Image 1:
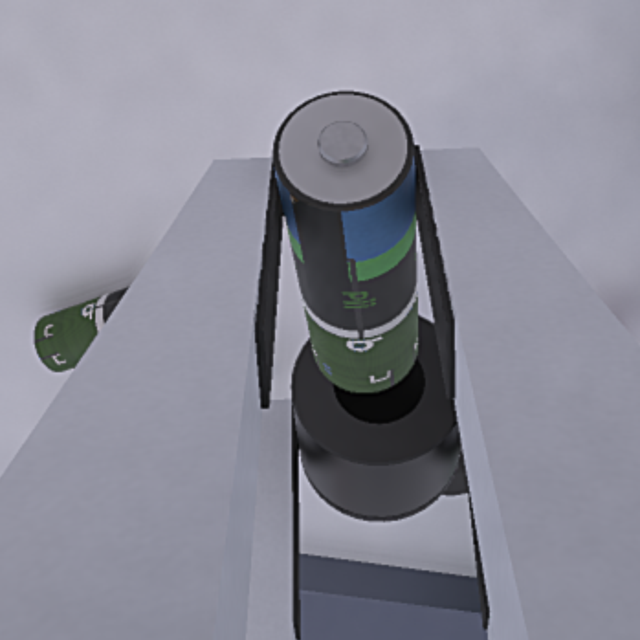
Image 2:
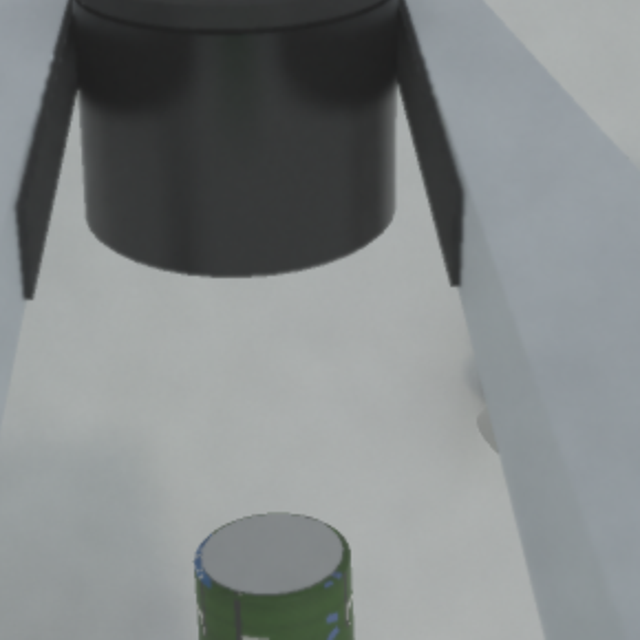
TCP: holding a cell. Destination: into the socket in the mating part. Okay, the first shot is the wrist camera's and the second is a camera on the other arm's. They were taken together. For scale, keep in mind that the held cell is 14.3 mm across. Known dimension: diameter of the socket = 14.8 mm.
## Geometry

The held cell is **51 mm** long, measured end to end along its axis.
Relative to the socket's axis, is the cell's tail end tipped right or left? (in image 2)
right
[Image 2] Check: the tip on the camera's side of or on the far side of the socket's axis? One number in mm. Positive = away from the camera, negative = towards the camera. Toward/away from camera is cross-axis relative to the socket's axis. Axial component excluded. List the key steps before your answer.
Image 2: tip at (272, 552), socket at (240, 207)
Image 1: tip at (365, 343), socket at (379, 381)
Let g be the gap along the axis, d the offset away from image 2's camera, and s the offset to the right in image 2
s ≈ 2.2 mm
In image 2 it looks 31.1 mm out along the axis: 0.91 g - 0.42 d = 31.1
In image 1 it looks 5.1 mm out along the axis: 0.46 g + 0.89 d - 0.04 s = 5.1
Solving: g = 29.8 mm, d = -9.6 mm
Answer: -9.6
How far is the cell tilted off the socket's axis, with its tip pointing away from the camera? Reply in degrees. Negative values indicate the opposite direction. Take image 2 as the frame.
6
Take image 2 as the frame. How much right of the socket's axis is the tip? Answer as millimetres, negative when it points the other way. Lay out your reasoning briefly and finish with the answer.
Tip at (272, 552), socket at (240, 207)
Gap along the axis ≈ 29.8 mm
Pushed straight in, it lands at (266, 254)
Its miss has a component of 24.5 px right
Scale that way ≈ 11.39 px/mm
Offset = 24.5 / 11.39 = 2.2 mm
Answer: 2.2
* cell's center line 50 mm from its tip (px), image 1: (343, 147)
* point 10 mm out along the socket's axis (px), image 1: (378, 351)
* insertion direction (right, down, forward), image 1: [0.01, 0.61, 0.79]
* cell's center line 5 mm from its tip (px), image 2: (274, 601)
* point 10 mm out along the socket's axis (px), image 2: (243, 305)
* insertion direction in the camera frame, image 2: [-0.01, -0.96, -0.30]
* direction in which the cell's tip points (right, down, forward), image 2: [-0.05, -0.98, -0.20]
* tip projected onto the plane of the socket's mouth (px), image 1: (368, 437)
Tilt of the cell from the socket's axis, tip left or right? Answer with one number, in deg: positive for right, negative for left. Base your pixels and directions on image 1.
2
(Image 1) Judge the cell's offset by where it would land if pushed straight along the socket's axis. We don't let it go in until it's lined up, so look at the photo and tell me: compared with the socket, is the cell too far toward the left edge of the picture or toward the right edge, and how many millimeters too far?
Toward the left edge, 1.8 mm
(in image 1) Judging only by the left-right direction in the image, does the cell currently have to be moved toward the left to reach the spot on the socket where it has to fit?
No
